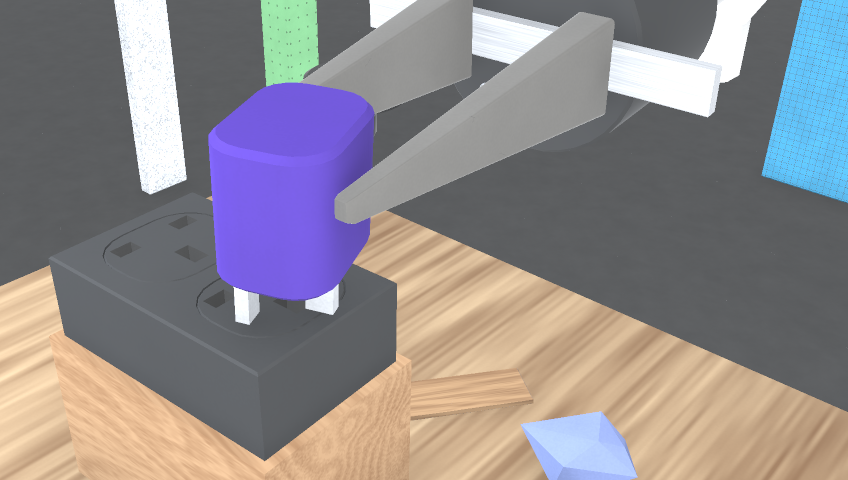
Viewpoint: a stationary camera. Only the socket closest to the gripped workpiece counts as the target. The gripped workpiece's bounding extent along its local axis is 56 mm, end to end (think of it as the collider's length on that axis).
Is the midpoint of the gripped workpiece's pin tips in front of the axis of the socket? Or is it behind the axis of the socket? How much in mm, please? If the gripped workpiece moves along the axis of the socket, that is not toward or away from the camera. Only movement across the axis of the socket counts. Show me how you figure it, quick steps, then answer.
Tip at (296, 303), socket at (272, 293)
Gap along the axis ≈ 1.0 mm
Pushed straight in, it lands at (296, 306)
Its miss has a component of 14.3 px toward the viewer
Scale that way ≈ 1.99 px/mm
Offset = 14.3 / 1.99 = 7.2 mm
So: 7.2 mm in front
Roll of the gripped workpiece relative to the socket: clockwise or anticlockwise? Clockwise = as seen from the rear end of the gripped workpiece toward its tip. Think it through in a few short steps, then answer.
Across its tip, its midline runs from (258, 294) to (335, 312)
Matched to the socket, that would run from (267, 287) to (327, 320)
So it's rolled about 21° anticlockwise
So: anticlockwise
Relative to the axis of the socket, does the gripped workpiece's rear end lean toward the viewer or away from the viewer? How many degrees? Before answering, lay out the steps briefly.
Tip at (296, 303)
50 mm back along its center line: (294, 139)
If it were straight, that would be at (287, 137)
The difference has a component of 2.8 px toward the viewer
At about 1.65 px/mm, that's 2.8 / 1.65 = 1.7 mm
Its rear end leans asin(1.7 / 50) = 2° that way, so its tip points away from the viewer
So: 2° toward
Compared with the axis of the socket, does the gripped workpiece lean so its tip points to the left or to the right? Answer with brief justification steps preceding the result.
Tip at (296, 303)
50 mm back along its center line: (294, 139)
If it were straight, that would be at (287, 137)
The difference has a component of 6.7 px to the right
At about 4.06 px/mm, that's 6.7 / 4.06 = 1.7 mm
Its rear end leans asin(1.7 / 50) = 2° that way, so its tip points to the left
So: left
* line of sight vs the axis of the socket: 57°
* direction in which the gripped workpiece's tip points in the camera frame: [-0.06, 0.84, 0.53]
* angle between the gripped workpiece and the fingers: 87°
